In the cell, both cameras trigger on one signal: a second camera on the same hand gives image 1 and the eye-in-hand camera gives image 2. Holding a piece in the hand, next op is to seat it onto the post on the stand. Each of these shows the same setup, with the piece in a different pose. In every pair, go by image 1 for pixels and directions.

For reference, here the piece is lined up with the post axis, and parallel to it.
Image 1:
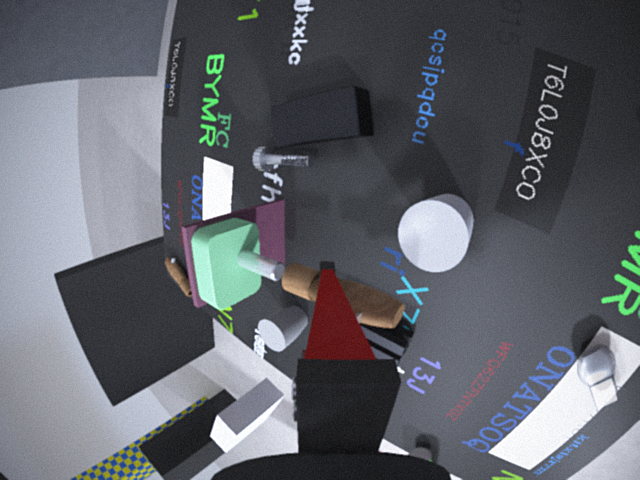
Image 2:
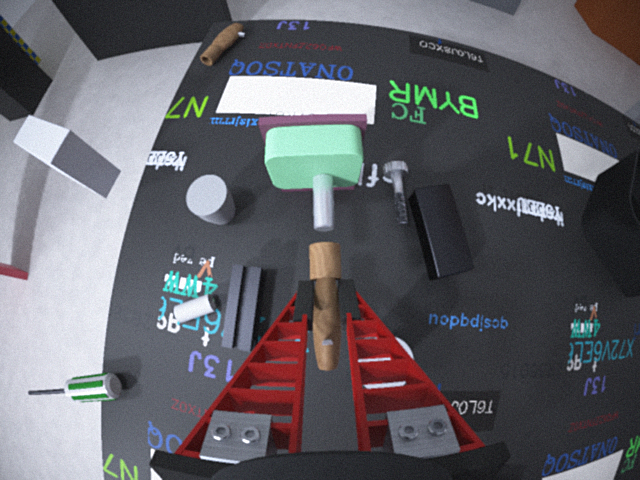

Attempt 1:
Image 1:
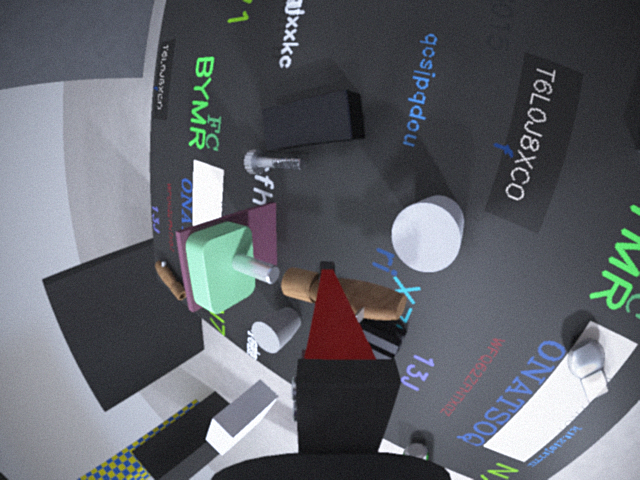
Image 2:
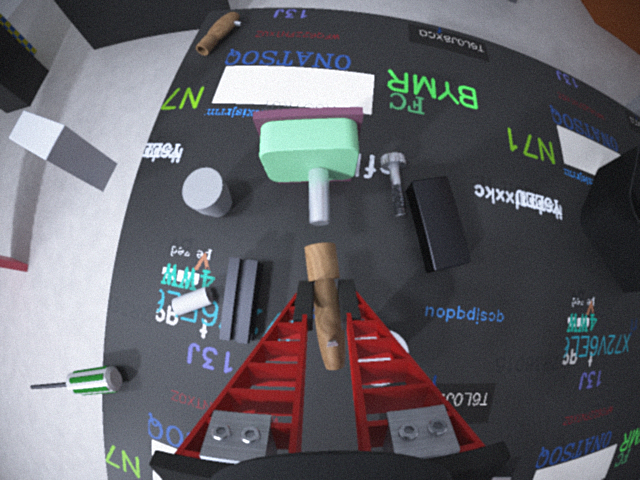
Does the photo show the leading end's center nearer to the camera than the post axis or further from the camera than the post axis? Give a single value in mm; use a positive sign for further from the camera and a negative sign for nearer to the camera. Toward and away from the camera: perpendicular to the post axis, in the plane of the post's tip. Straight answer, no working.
0.0
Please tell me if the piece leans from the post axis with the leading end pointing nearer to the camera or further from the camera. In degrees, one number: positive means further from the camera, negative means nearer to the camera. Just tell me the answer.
3
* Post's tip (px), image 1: [274, 274]
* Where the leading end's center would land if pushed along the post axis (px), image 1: [273, 275]
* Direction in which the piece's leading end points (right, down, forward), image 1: [-0.84, -0.12, 0.53]
